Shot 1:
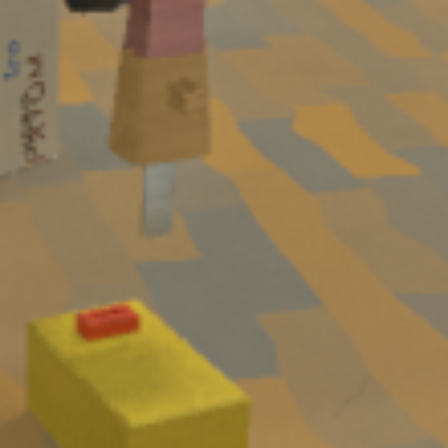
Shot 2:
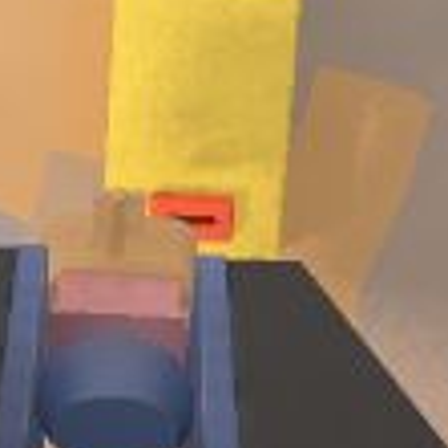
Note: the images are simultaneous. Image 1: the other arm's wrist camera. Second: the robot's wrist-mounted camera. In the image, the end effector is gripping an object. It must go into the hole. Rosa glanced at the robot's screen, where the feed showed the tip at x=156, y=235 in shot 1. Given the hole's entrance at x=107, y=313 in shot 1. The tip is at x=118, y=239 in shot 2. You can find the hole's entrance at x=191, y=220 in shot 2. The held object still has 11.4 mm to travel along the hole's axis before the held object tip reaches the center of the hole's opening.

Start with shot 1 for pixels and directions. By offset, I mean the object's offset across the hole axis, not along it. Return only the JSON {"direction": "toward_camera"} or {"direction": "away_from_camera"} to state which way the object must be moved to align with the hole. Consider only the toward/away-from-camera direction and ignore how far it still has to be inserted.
{"direction": "toward_camera"}

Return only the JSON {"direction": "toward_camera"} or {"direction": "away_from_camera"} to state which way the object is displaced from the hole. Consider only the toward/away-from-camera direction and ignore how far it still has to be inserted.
{"direction": "away_from_camera"}

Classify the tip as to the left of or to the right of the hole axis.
right

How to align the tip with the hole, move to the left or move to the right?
left

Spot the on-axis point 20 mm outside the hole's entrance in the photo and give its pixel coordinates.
x=110, y=188

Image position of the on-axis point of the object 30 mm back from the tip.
x=164, y=32

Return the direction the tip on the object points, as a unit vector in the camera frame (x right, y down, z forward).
[-0.01, 0.82, 0.57]

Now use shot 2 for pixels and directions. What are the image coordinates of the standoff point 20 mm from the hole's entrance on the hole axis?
x=203, y=267

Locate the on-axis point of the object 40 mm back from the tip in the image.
x=115, y=378

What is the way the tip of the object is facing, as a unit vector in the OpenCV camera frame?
[0.03, -0.21, 0.98]

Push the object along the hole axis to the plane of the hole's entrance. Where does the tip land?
x=119, y=215

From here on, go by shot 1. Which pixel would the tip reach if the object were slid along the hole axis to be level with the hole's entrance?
x=153, y=304
